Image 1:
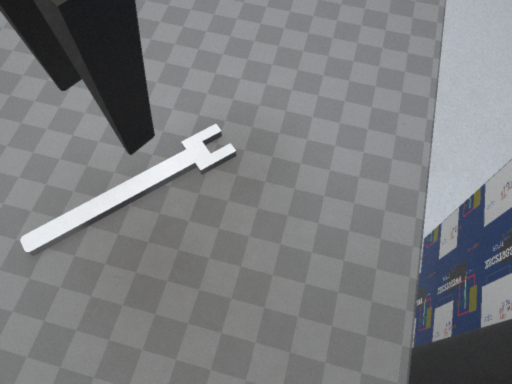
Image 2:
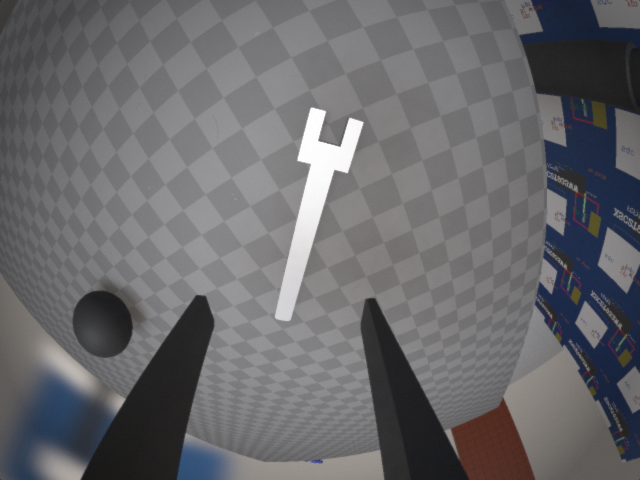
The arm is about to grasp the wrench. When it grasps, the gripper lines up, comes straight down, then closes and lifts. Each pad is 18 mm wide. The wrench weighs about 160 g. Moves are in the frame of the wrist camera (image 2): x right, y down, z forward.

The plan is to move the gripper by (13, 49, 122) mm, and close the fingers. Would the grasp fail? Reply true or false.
true

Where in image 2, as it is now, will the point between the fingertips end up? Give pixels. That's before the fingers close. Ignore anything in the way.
(318, 325)

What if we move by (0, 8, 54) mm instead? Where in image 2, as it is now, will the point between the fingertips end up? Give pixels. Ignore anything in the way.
(297, 299)

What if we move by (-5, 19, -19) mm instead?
(263, 378)

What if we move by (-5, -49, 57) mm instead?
(289, 205)

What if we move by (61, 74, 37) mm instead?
(393, 400)

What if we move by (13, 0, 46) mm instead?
(318, 289)

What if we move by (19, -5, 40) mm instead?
(328, 282)

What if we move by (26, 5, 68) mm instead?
(338, 290)

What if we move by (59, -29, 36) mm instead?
(403, 239)
